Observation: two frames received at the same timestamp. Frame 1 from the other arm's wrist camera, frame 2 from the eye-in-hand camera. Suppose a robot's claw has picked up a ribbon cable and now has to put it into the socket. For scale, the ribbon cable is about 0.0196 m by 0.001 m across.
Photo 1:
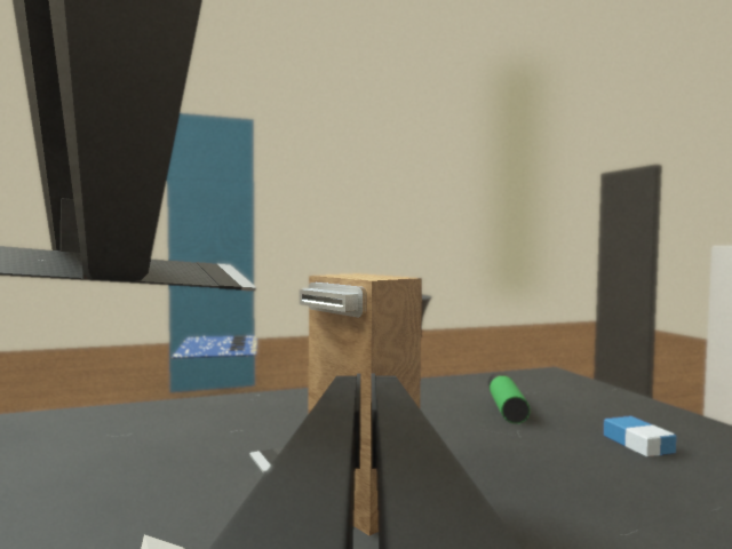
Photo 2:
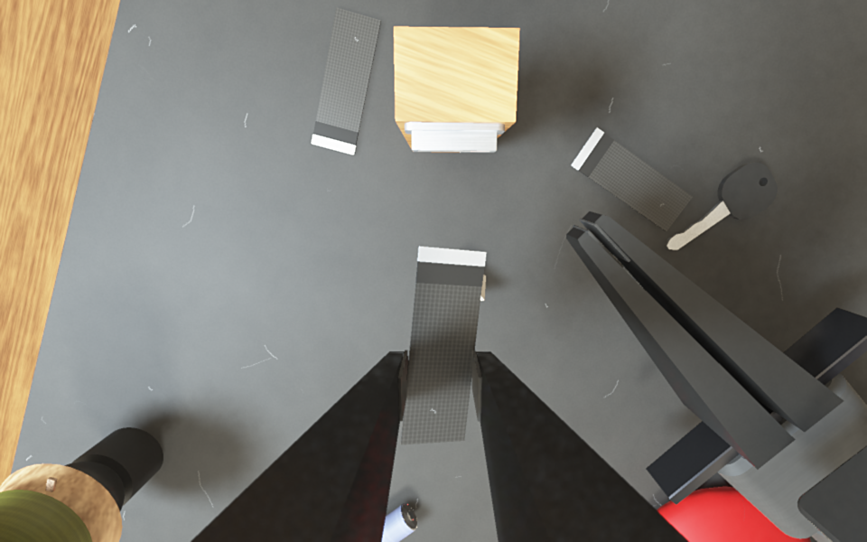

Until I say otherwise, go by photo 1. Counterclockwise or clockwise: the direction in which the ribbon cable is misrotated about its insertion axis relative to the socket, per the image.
clockwise
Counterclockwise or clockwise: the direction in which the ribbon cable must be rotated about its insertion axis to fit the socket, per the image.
counterclockwise
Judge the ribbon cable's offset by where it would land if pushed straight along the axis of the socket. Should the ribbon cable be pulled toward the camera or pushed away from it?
pushed
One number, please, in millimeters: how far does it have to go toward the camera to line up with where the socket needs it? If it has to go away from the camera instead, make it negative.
-0.7 mm
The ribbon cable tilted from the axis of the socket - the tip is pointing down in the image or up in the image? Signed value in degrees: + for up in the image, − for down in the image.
-6
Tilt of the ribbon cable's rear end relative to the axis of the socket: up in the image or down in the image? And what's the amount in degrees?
up, 6 deg
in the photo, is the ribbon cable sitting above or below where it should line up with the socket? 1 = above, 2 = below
1
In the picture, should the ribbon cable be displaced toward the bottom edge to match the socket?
Yes
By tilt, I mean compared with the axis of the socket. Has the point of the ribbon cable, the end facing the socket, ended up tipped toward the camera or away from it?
Toward the camera
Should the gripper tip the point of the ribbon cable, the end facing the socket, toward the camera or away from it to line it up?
Away from it
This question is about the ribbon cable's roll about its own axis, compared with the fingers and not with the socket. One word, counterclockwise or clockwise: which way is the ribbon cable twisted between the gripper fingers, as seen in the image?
clockwise
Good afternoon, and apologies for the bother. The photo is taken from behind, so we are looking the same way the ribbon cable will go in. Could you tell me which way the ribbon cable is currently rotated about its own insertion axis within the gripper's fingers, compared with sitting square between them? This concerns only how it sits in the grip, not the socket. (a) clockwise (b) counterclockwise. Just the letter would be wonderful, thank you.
a
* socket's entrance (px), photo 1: (321, 300)
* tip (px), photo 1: (242, 277)
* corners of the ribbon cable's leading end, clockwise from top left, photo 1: (230, 264), (256, 287), (255, 291), (229, 268)
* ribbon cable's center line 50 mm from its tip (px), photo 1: (27, 261)
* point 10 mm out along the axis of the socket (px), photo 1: (294, 302)
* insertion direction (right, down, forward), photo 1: [0.74, -0.03, 0.67]
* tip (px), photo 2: (453, 249)
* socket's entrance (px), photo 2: (454, 150)
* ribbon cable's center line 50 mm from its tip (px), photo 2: (435, 419)
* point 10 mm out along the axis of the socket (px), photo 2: (453, 186)
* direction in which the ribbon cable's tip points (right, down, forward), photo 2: [0.10, -0.99, -0.11]
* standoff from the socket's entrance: 27.1 mm
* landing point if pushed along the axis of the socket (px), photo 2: (454, 147)
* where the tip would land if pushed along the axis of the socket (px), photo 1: (320, 274)
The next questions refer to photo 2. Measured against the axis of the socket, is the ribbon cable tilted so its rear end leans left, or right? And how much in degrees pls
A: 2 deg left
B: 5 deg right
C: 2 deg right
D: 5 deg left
D
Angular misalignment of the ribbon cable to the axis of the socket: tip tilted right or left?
right
